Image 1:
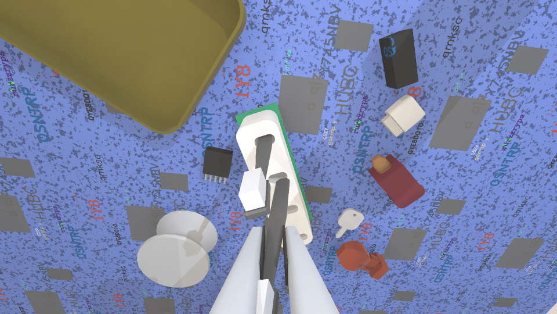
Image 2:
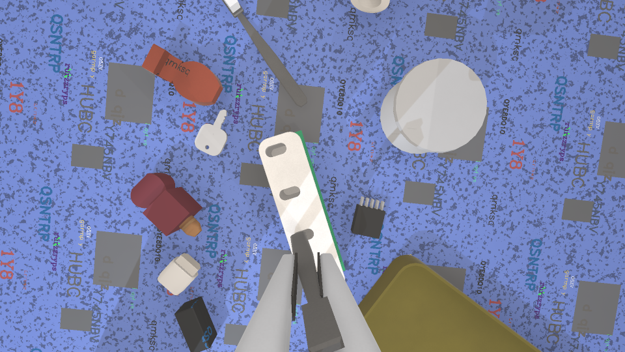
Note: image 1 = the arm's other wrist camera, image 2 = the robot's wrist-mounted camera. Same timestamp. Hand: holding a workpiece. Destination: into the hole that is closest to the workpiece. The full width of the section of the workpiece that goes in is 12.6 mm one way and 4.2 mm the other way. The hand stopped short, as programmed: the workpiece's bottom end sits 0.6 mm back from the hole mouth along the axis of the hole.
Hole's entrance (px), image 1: (277, 177)
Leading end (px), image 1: (283, 179)
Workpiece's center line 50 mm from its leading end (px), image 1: (277, 215)
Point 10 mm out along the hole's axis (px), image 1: (278, 183)
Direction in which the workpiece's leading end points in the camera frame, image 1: [0.09, -0.41, 0.91]
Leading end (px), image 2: (297, 234)
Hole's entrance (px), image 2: (303, 235)
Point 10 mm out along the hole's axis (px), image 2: (303, 239)
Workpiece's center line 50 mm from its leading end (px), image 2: (303, 256)
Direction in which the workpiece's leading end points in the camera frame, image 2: [-0.13, -0.05, 0.99]
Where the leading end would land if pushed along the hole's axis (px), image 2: (297, 234)
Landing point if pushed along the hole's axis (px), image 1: (283, 179)
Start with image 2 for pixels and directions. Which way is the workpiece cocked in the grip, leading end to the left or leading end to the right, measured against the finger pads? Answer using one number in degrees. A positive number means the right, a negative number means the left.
-6
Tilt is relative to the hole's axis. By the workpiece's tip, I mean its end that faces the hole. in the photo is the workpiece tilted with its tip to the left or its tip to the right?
left
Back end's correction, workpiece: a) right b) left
b
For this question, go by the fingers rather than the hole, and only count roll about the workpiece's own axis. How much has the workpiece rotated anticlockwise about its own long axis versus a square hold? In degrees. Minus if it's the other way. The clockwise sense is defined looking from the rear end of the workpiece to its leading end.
+15
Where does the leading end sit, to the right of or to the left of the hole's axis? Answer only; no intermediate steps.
Left
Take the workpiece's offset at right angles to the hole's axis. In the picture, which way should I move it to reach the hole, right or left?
right
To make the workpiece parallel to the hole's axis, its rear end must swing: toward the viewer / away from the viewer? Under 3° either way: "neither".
neither
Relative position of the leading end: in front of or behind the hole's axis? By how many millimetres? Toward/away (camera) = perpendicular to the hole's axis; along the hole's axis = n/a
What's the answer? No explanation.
In front, 0.8 mm
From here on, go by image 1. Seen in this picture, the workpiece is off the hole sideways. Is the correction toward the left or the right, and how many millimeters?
Toward the left, 4.7 mm
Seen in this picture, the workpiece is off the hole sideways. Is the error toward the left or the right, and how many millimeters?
Toward the right, 4.7 mm
